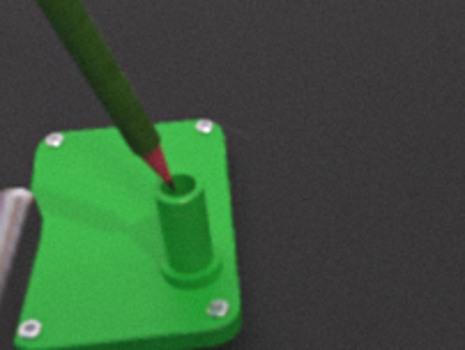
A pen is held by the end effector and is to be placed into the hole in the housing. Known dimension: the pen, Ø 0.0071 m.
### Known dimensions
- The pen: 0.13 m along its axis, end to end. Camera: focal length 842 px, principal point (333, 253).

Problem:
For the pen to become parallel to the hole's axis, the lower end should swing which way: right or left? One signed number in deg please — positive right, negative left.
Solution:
-15

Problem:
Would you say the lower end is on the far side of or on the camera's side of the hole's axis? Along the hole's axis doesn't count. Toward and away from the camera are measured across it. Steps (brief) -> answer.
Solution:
Lower end at (174, 190), hole at (178, 185)
Gap along the axis ≈ 1.1 mm
Pushed straight in, it lands at (174, 194)
Its miss has a component of 8.1 px towards the camera
Scale that way ≈ 2.81 px/mm
Offset = 8.1 / 2.81 = 2.9 mm
Final answer: camera's side

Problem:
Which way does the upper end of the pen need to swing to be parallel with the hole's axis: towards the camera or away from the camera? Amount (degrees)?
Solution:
7° away

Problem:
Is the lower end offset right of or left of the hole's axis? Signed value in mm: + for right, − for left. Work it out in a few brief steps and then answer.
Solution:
Lower end at (174, 190), hole at (178, 185)
Gap along the axis ≈ 1.1 mm
Pushed straight in, it lands at (174, 194)
Its miss has a component of 4.6 px left
Scale that way ≈ 4.34 px/mm
Offset = 4.6 / 4.34 = 1.1 mm
Final answer: -1.1
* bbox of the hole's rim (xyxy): [160, 173, 196, 197]
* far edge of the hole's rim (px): (176, 173)
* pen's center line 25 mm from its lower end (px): (129, 117)
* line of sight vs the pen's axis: 45°
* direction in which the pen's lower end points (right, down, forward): [0.22, 0.55, 0.81]
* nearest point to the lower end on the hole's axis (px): (177, 181)
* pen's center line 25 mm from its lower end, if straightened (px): (158, 101)
